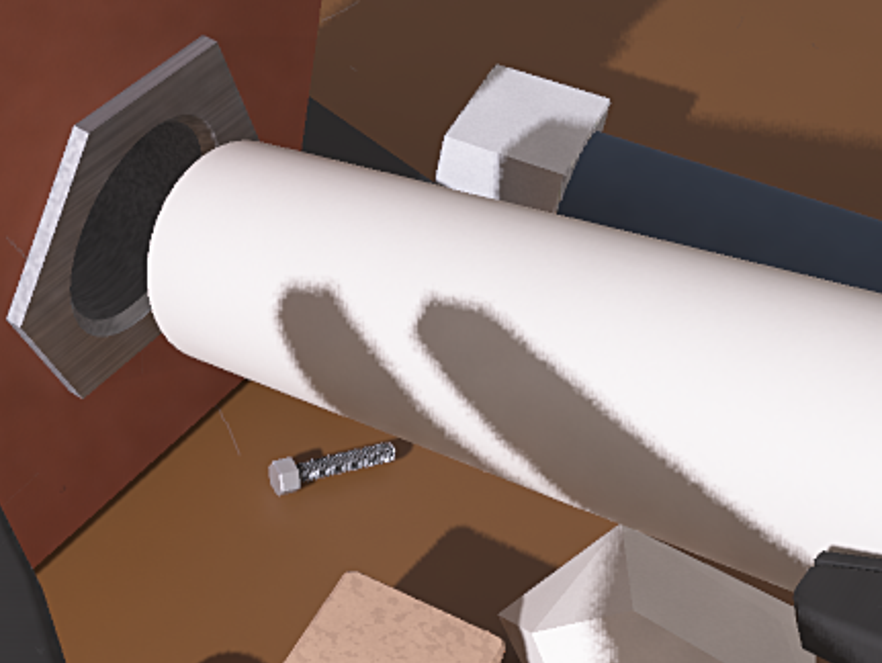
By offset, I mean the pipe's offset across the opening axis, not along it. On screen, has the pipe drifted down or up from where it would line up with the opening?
Up
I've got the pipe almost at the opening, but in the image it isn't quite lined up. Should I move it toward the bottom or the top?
bottom
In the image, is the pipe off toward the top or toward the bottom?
Top
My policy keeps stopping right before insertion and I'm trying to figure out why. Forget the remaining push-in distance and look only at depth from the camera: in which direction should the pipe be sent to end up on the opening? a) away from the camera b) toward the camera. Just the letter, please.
a
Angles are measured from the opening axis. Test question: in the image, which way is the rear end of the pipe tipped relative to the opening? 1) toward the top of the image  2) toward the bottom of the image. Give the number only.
1
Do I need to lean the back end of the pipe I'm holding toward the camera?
No.
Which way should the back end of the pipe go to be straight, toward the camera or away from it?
Away from the camera, by 20.1°.
